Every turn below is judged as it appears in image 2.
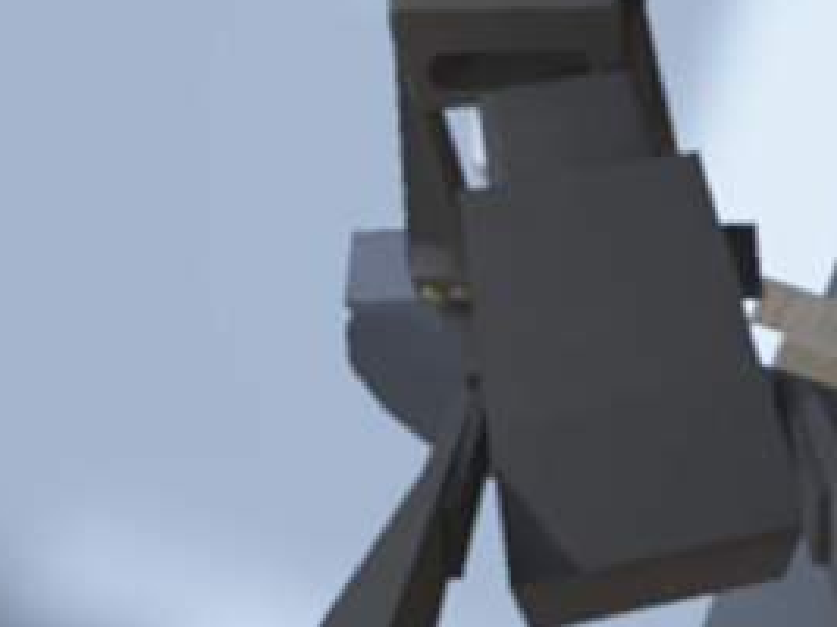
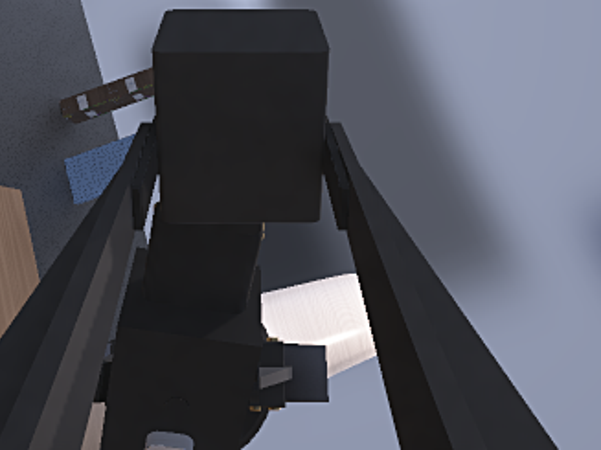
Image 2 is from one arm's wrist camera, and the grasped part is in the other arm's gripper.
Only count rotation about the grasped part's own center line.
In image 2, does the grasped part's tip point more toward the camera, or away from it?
Toward
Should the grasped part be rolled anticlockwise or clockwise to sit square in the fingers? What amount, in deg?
0°
